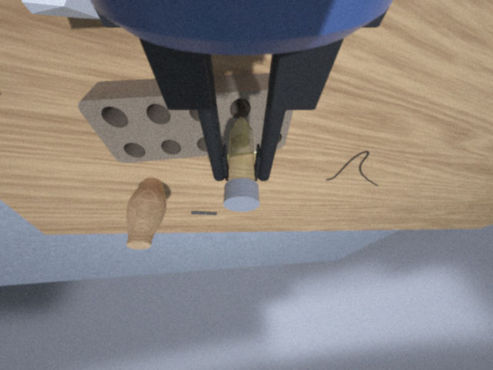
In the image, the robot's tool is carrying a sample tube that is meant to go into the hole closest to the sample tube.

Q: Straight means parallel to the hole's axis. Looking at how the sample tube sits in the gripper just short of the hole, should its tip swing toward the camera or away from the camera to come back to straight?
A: Its tip should swing 6° away from the camera.

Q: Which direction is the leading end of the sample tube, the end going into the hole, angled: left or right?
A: right
